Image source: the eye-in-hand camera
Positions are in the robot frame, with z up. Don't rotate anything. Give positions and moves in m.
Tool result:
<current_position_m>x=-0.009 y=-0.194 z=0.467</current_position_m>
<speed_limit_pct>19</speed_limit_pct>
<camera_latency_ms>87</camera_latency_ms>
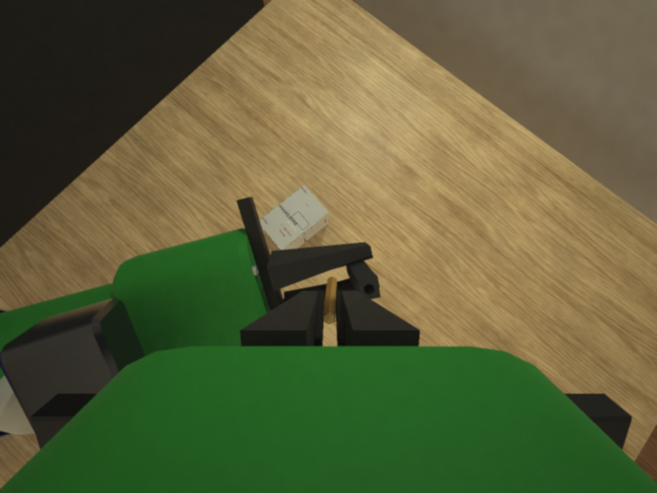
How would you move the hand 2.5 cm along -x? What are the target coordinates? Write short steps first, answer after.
Now at x=-0.009 y=-0.194 z=0.467
Move by x=-0.025 y=0.000 z=0.000
x: -0.009 - 0.025 = -0.034
y: -0.194 + 0.000 = -0.194
z: 0.467 + 0.000 = 0.467
Answer: x=-0.034 y=-0.194 z=0.467
